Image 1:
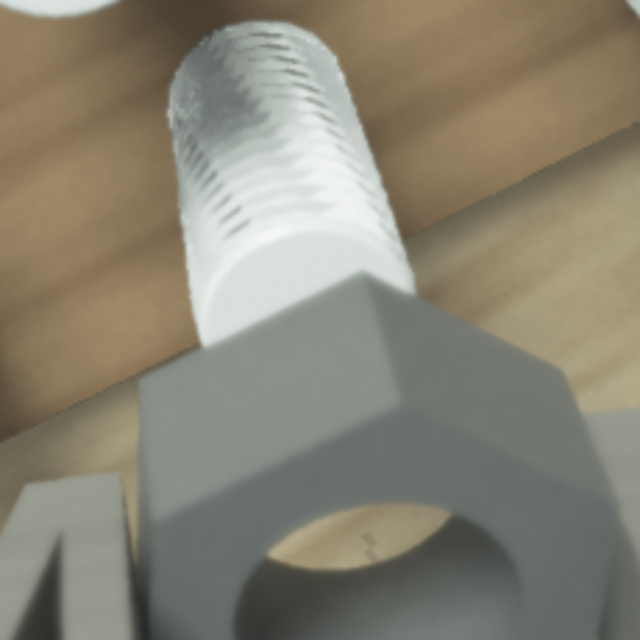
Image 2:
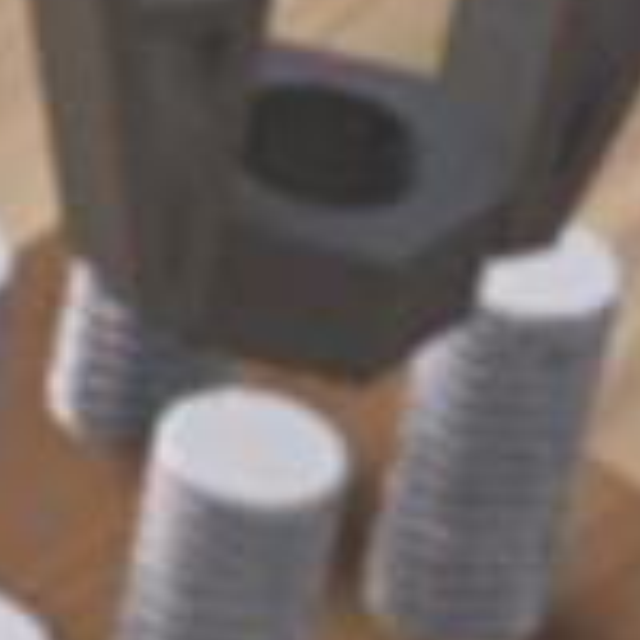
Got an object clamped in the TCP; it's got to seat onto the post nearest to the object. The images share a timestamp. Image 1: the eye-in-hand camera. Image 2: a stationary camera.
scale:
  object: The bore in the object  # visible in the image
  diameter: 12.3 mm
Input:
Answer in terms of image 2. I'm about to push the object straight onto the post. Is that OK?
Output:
Yes. It's lined up and straight, so guide it straight on.
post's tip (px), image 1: (309, 321)
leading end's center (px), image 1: (343, 468)
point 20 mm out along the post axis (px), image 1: (365, 557)
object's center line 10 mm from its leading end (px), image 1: (377, 614)
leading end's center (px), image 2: (291, 276)
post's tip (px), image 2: (254, 446)
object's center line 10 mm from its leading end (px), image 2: (324, 148)
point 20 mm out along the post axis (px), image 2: (310, 188)
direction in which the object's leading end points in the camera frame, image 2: [-0.06, 0.79, 0.62]
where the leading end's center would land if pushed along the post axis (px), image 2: (253, 446)
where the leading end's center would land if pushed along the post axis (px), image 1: (308, 321)
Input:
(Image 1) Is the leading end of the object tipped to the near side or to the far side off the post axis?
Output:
near side
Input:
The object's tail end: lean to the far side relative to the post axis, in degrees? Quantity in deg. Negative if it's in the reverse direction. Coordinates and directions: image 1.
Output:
+2.6
